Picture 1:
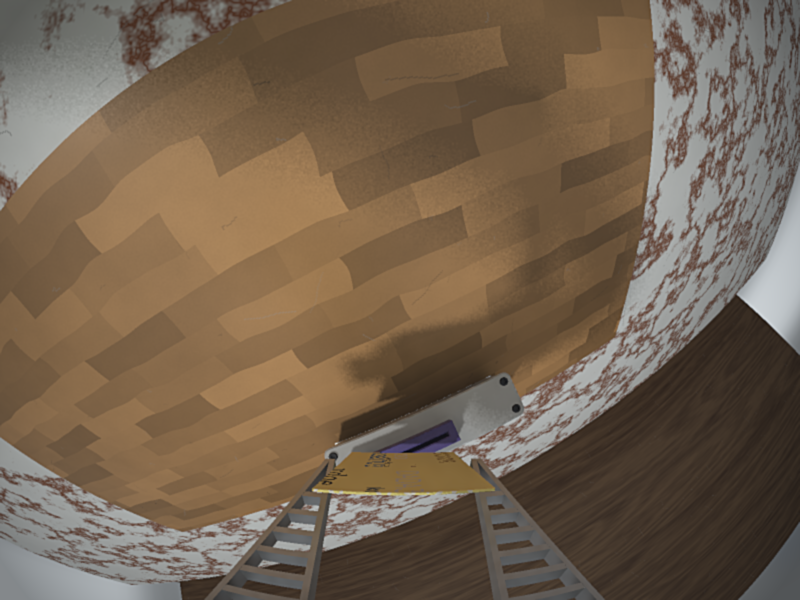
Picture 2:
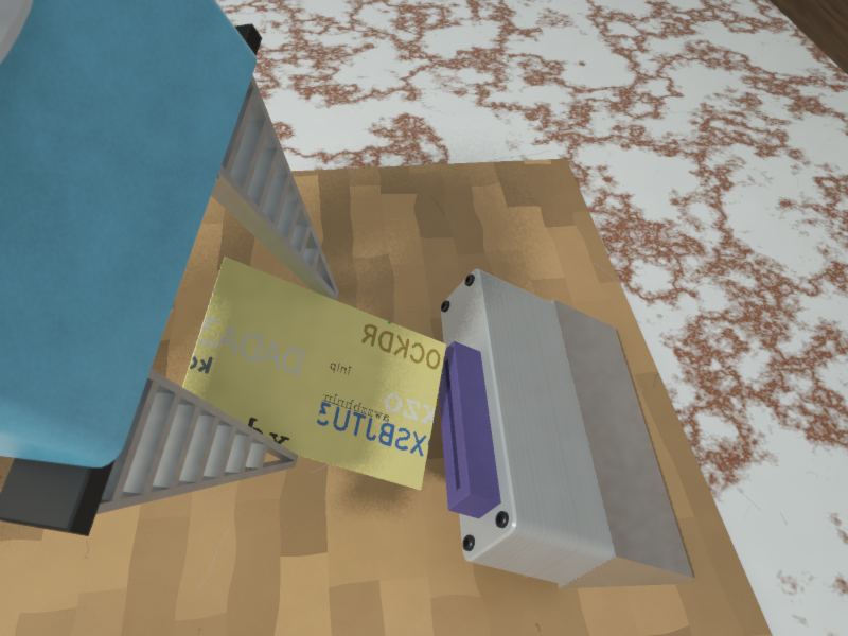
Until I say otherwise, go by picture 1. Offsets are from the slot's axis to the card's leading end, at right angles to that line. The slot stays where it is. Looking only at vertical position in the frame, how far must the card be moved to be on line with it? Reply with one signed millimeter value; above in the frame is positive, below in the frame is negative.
-1.4 mm

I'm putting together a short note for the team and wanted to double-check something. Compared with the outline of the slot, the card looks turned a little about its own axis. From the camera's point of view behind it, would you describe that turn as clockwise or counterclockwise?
Clockwise

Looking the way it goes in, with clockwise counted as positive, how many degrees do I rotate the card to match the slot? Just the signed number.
-24

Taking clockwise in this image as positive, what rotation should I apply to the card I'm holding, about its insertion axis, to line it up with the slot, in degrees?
-24°
